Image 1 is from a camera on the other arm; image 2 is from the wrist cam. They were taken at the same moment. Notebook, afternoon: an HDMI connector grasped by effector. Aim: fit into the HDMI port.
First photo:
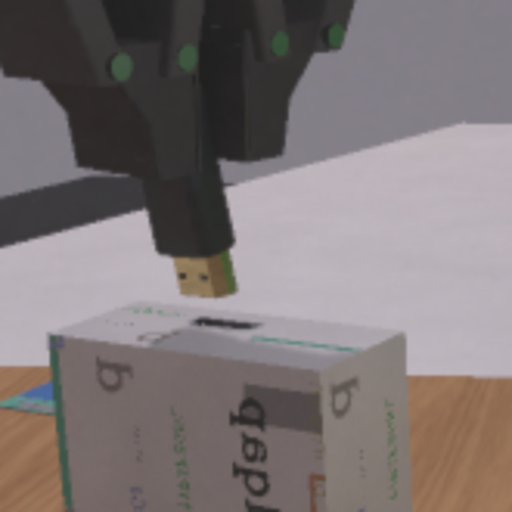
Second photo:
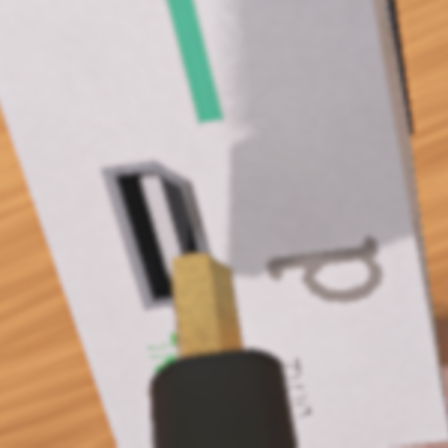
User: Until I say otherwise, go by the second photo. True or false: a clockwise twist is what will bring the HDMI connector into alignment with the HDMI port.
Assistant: False
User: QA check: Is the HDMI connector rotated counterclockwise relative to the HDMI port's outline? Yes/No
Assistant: No
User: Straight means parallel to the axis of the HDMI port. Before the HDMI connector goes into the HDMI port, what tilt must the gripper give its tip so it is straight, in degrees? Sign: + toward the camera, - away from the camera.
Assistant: -2°
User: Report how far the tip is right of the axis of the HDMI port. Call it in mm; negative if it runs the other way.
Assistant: +3
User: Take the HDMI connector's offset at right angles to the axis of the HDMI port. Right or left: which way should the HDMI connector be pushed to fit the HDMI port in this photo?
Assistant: It should be pushed to the left.
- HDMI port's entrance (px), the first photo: (223, 324)
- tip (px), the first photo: (205, 293)
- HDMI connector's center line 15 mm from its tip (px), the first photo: (189, 220)
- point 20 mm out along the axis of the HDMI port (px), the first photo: (216, 225)
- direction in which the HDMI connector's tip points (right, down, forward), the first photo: [0.23, 0.93, 0.29]
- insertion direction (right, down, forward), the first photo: [0.09, 0.97, 0.25]
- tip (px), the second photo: (203, 312)
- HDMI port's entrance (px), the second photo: (163, 235)
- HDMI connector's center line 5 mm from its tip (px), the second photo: (210, 370)
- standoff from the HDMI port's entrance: 7 mm
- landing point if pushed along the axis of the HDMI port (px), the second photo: (205, 242)
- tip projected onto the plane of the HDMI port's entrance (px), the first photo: (208, 327)
